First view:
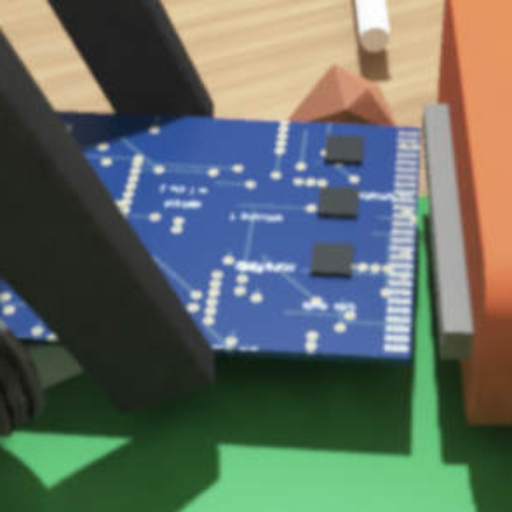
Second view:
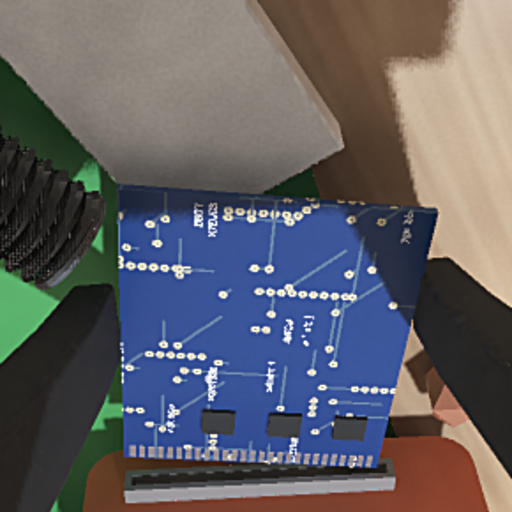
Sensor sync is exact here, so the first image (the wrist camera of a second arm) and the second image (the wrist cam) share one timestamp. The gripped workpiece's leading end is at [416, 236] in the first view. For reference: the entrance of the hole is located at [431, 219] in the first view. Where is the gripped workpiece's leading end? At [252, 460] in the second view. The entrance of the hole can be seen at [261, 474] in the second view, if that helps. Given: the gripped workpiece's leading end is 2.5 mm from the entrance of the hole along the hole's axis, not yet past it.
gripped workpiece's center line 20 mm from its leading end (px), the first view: [295, 230]
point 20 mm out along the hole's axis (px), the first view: [310, 218]
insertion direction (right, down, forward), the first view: [1.00, 0.01, 0.02]
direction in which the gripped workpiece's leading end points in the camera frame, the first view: [1.00, 0.05, -0.04]
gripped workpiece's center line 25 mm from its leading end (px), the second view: [261, 380]
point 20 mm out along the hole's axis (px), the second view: [262, 412]
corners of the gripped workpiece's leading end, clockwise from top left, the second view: [128, 451], [372, 462], [372, 468], [127, 457]
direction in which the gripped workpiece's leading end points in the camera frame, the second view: [-0.12, 0.79, 0.60]
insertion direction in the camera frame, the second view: [-0.05, 0.79, 0.61]
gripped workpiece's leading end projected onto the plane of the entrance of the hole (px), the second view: [252, 467]
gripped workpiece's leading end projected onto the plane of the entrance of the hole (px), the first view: [431, 236]

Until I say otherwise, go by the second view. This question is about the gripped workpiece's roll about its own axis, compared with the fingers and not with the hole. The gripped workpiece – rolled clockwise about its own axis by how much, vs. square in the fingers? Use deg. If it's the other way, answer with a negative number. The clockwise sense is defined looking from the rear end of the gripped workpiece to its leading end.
+3

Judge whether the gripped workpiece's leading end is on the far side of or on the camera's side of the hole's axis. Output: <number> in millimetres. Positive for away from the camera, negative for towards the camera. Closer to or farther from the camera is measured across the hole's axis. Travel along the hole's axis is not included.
+2

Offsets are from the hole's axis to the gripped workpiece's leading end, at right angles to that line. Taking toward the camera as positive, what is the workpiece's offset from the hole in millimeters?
-2 mm

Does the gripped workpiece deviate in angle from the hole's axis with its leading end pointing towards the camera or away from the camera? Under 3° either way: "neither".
neither

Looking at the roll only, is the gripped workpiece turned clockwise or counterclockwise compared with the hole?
clockwise

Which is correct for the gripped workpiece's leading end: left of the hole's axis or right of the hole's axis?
left

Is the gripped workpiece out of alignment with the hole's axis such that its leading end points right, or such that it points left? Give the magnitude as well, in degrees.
4° left
